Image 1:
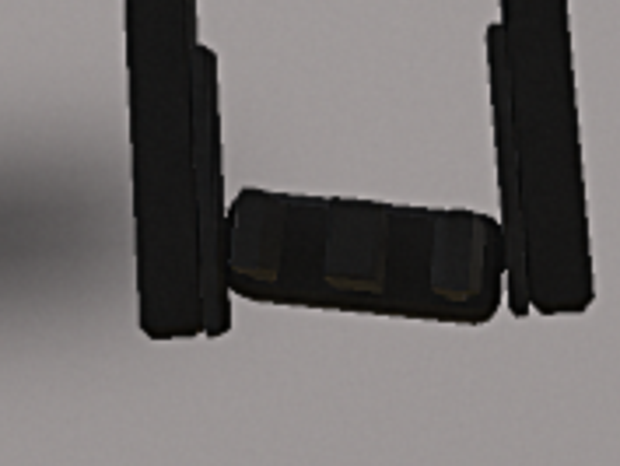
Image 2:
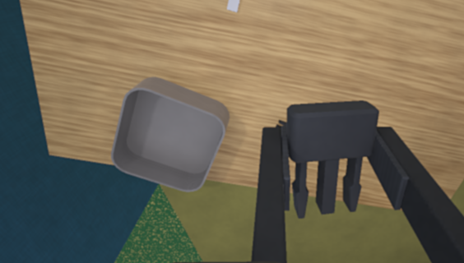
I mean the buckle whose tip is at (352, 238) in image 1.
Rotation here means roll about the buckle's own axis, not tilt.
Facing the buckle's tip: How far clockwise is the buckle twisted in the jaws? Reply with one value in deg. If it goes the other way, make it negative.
9

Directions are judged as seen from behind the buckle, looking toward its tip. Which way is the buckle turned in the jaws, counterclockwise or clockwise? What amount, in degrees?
counterclockwise, 9 degrees

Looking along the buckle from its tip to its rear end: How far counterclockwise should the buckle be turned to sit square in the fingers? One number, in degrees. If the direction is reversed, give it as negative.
9
